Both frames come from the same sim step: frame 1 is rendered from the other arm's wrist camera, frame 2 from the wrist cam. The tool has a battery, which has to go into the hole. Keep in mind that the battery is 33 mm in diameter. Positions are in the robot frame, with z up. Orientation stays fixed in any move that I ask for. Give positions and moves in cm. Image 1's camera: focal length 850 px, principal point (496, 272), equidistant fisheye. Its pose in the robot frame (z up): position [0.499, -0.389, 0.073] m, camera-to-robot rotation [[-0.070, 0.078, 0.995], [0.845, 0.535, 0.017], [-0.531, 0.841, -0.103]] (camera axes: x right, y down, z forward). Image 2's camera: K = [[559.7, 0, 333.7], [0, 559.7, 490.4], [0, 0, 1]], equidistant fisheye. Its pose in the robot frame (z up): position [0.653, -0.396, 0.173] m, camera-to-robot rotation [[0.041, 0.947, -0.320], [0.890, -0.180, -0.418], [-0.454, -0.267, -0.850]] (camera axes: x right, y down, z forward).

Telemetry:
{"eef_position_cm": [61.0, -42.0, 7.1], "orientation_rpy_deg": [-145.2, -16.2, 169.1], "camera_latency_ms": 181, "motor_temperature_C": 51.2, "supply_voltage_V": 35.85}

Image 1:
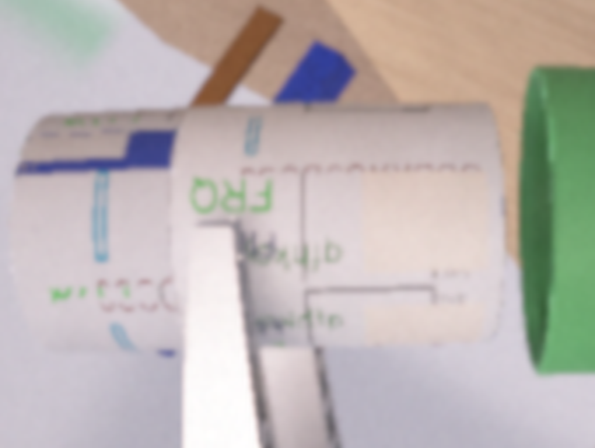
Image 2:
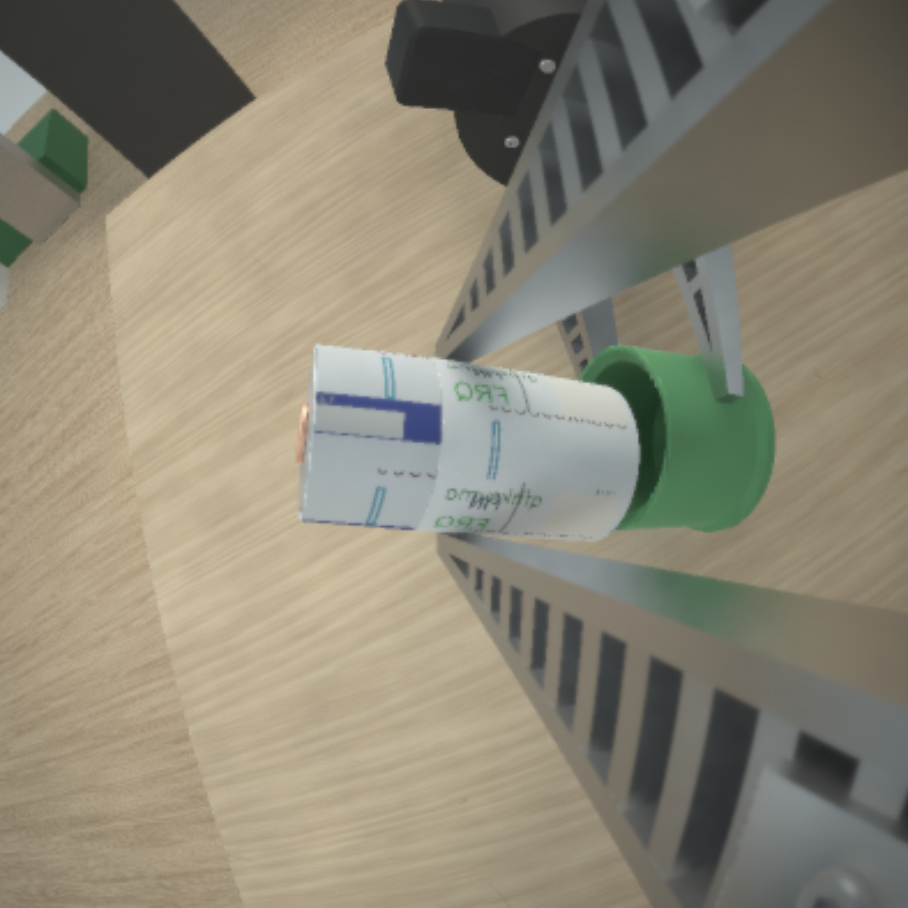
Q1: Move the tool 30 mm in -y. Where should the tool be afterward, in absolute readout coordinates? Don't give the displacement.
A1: [61.0, -45.0, 7.1]
